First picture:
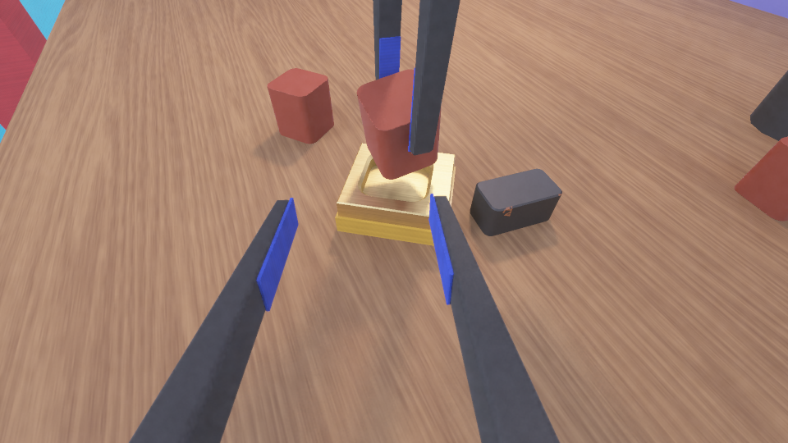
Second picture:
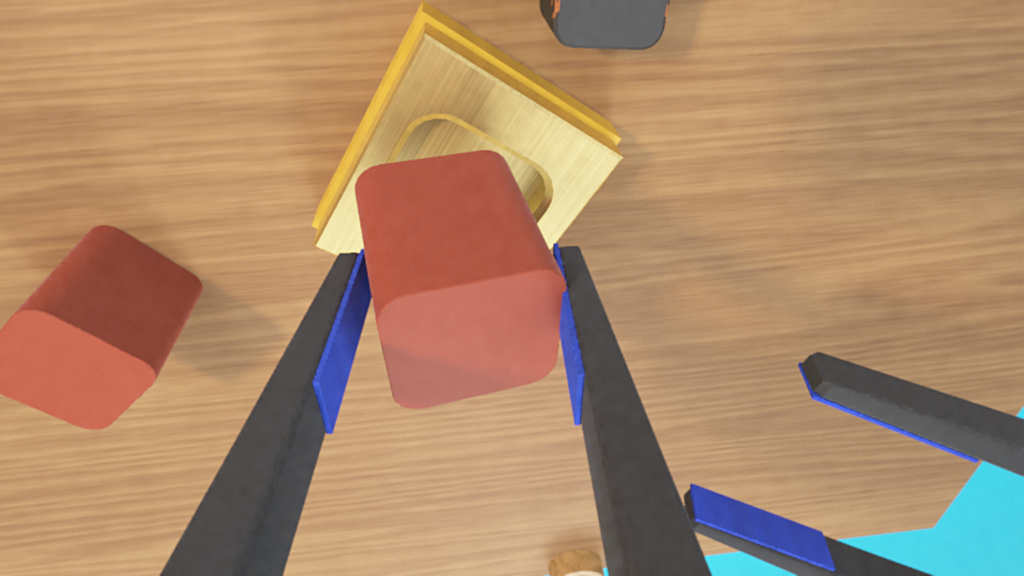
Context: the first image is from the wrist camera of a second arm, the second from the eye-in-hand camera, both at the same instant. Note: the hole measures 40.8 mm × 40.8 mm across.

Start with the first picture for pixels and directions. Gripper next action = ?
Swing the held part's rear end 3.8 degrees right and 13.0 degrees to the far side, pivoting on its leading end. Twist it 33.6 degrees clockwise, as seen from its rear end. Move the held part 3 mm left and 7 mm to the near side. Then slide it straight in.
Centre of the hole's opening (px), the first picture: (396, 174)
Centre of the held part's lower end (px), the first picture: (401, 150)
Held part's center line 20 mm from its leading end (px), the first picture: (400, 127)
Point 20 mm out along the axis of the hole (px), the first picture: (397, 149)
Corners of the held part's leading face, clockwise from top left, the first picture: (363, 140), (415, 121), (441, 161), (385, 183)
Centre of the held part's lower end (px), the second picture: (437, 219)
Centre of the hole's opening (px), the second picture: (456, 208)
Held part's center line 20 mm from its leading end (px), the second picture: (453, 273)
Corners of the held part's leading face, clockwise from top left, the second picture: (349, 167), (508, 145), (506, 259), (374, 284)
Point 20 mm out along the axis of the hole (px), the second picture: (458, 248)
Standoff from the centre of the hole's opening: 14 mm
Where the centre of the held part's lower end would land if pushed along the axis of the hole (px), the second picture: (437, 192)
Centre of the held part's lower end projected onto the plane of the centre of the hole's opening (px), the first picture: (401, 168)
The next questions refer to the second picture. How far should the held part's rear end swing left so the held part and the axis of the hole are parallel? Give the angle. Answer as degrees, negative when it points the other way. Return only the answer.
10.7
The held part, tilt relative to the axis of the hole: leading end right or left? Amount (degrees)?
10.7 degrees left
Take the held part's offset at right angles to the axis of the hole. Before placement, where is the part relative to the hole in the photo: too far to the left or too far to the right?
It's too far to the left.
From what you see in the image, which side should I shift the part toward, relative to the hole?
The right
